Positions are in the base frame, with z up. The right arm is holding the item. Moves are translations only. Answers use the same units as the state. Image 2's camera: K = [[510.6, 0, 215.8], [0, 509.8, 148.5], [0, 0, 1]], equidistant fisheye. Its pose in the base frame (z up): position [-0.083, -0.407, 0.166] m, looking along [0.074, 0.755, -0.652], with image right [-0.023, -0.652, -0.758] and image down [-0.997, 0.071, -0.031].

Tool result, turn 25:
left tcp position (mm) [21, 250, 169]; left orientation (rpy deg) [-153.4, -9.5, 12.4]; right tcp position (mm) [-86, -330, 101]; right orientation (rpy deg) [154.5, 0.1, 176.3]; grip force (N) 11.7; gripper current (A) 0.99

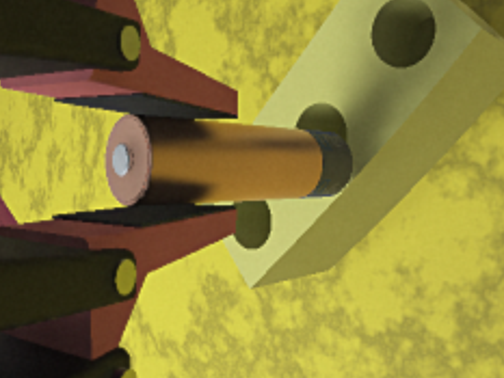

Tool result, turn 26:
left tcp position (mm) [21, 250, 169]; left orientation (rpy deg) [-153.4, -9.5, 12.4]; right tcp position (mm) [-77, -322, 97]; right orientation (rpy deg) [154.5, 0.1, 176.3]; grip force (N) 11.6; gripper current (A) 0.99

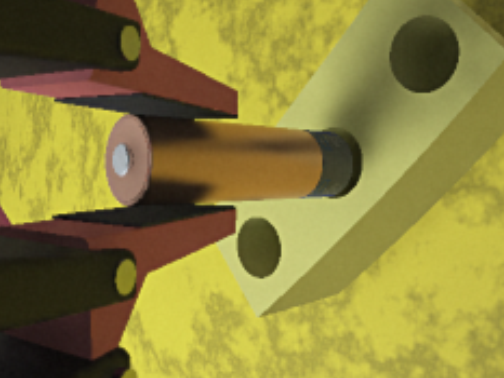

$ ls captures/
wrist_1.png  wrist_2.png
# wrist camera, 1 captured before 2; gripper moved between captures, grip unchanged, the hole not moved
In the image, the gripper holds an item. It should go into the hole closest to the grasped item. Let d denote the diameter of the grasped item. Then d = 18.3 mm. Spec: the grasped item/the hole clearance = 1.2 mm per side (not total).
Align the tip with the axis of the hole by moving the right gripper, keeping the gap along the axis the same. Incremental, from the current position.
[0, 0, 0]
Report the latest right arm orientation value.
[154.5, 0.1, 176.3]
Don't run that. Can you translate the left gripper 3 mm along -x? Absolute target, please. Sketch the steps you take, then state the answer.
Now at [21, 250, 169]
Move by [-3, 0, 0]
x: 21 - 3 = 18
y: 250 + 0 = 250
z: 169 + 0 = 169
Answer: [18, 250, 169]
